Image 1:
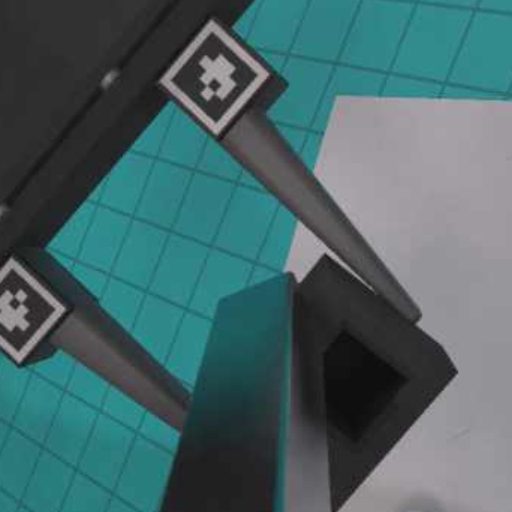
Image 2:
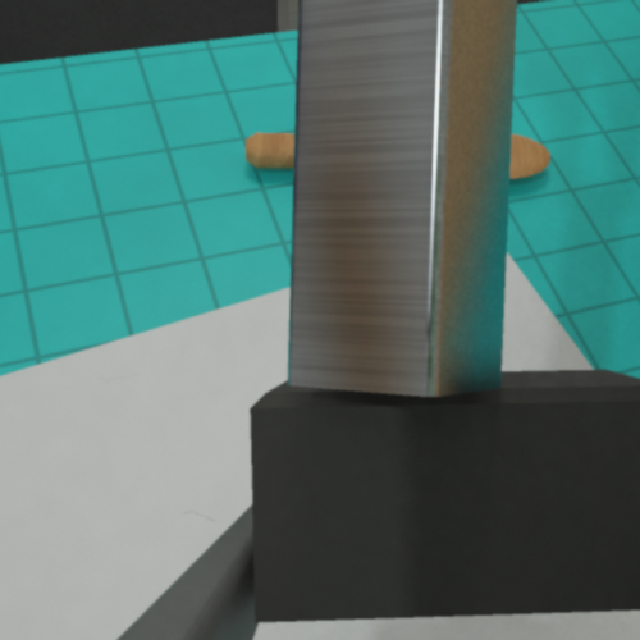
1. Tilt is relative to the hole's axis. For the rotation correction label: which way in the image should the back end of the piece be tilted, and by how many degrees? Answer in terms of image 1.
Right, 2°
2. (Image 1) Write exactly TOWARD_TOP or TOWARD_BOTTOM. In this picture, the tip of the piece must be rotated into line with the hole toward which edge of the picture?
TOWARD_BOTTOM
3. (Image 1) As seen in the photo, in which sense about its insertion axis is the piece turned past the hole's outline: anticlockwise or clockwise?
clockwise
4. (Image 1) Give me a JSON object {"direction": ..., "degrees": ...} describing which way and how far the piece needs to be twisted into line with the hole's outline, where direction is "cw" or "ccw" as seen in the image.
{"direction": "ccw", "degrees": 29}
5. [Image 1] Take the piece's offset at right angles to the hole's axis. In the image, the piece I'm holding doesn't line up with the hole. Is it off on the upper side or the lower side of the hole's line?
upper
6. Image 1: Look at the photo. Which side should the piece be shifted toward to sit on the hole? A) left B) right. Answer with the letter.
B
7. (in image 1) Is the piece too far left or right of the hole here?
left
